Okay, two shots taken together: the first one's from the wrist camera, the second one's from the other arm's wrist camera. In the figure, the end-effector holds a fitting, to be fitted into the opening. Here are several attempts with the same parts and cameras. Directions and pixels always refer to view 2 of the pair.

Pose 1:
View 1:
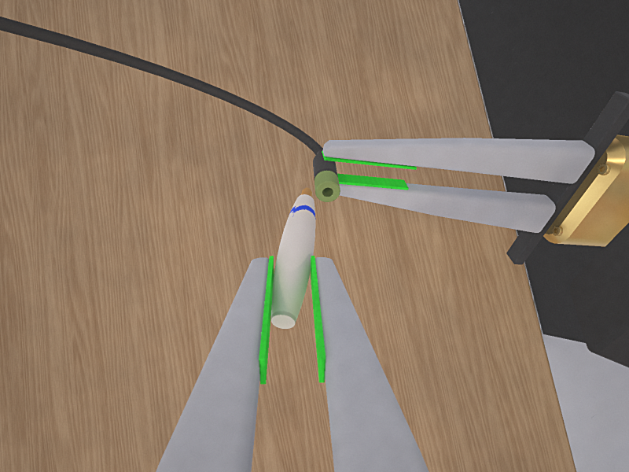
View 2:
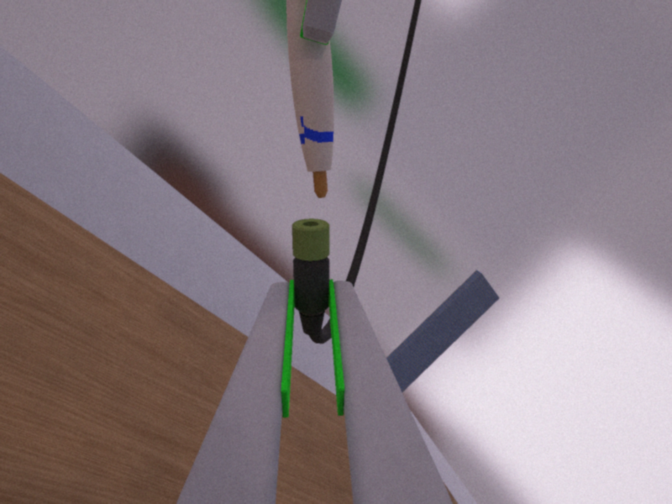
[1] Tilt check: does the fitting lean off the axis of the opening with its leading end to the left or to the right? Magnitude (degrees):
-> 4° right

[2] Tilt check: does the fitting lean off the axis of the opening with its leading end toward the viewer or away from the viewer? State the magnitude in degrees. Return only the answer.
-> 7° toward

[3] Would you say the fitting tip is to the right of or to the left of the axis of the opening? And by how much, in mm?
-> 2.8 mm right

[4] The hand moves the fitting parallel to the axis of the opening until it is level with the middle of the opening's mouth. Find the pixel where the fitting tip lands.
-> [321, 214]

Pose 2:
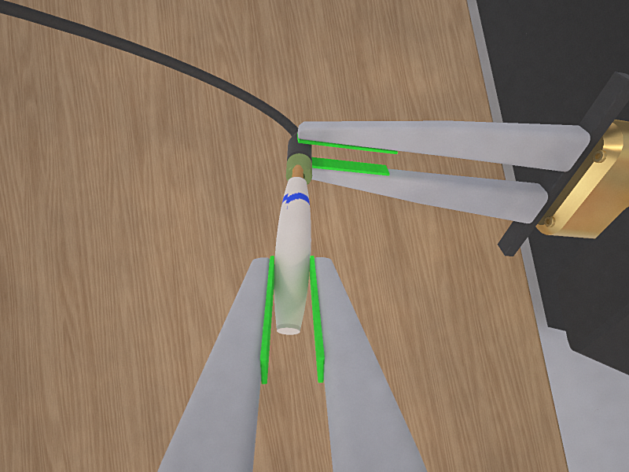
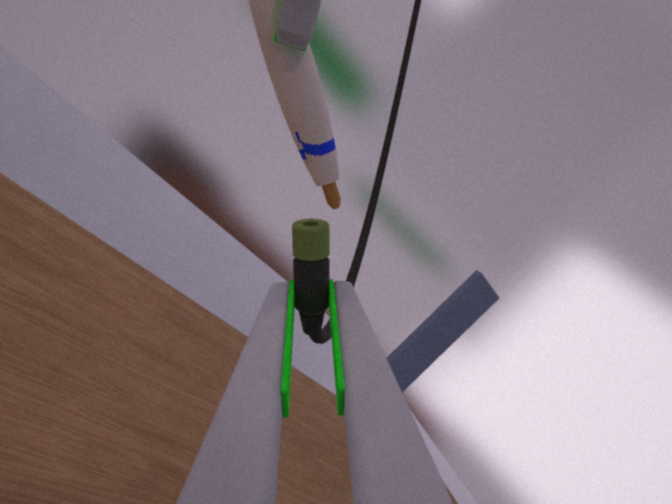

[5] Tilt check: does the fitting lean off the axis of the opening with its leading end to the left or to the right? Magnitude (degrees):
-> 18° right

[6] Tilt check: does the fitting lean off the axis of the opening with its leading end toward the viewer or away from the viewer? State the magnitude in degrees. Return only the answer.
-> 1° away

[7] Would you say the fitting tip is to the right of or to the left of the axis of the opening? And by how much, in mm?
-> 6.1 mm right

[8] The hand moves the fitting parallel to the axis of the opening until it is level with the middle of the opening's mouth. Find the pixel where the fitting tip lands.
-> [336, 221]

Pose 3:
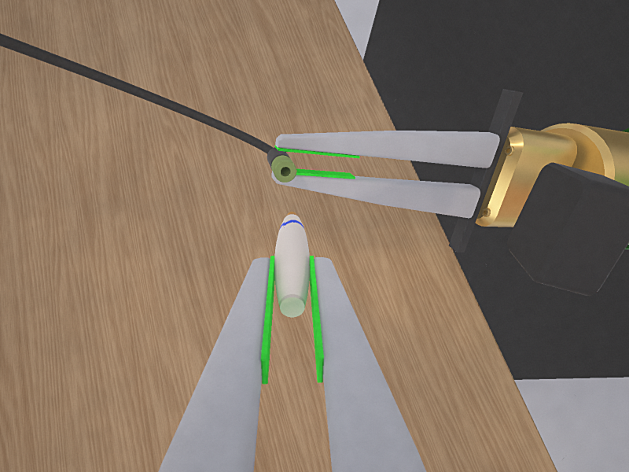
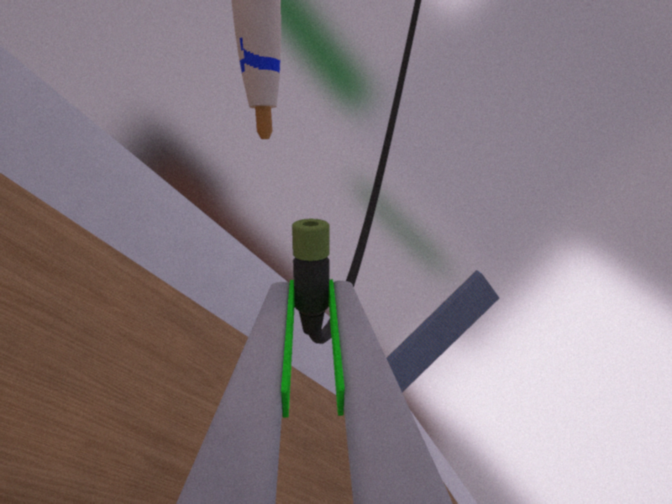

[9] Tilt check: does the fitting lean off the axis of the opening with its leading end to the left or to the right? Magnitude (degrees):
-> 1° right

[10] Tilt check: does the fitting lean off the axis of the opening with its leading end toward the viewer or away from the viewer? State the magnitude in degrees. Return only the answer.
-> 10° toward

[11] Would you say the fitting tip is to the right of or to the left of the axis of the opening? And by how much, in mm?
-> 9.9 mm left

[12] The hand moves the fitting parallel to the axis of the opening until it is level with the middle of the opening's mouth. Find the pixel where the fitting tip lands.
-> [269, 224]
